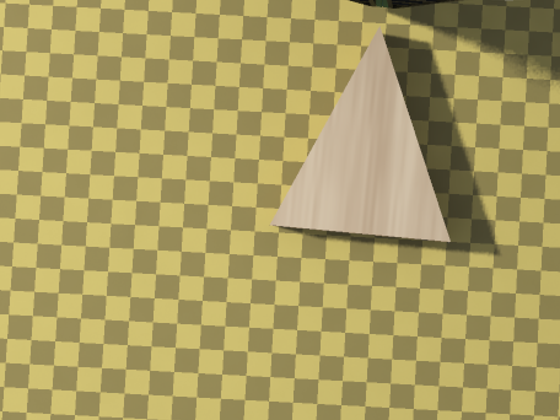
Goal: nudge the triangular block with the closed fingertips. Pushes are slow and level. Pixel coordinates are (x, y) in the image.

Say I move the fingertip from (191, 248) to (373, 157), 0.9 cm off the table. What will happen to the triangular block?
It slides, and turns counterclockwise by about 25° (seen from above).
